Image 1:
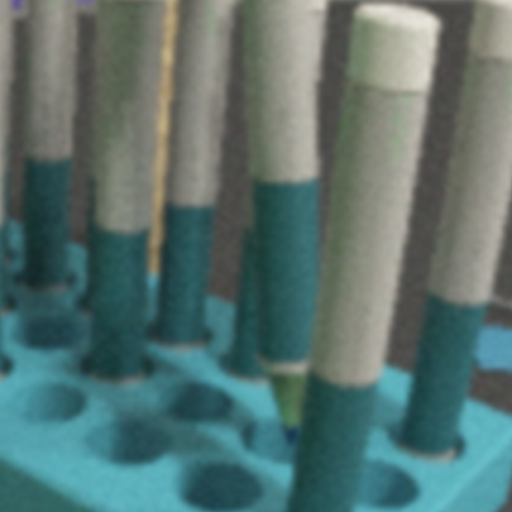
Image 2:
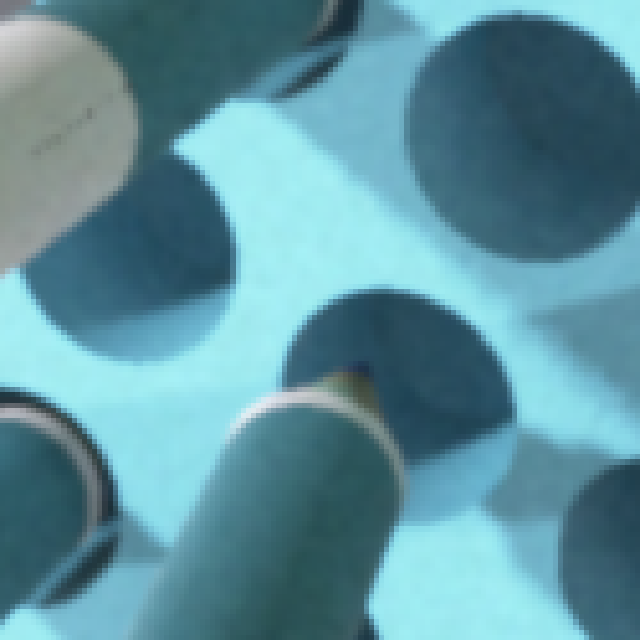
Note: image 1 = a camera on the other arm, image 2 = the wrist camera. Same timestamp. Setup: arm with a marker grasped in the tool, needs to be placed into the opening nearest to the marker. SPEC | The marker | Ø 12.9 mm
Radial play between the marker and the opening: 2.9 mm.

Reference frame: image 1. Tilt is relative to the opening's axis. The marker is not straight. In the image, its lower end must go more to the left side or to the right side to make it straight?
left
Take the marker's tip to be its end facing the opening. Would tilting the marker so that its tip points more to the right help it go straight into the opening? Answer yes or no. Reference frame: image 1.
no
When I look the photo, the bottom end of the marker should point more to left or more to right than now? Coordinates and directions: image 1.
left
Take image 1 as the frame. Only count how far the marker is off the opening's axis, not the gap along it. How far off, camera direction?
3.6 mm too close to the camera.
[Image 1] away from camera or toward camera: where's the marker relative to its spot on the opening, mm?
toward camera, 3.6 mm
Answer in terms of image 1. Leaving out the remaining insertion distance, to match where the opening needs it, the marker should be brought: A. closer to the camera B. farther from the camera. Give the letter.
B
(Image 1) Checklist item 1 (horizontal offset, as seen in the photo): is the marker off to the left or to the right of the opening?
Right
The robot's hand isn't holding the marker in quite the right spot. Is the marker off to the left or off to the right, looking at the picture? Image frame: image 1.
It's off to the right.
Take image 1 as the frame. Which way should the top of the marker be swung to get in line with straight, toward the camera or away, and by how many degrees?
Toward the camera, 2°
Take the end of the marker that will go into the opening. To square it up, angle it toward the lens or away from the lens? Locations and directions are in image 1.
Away from the lens
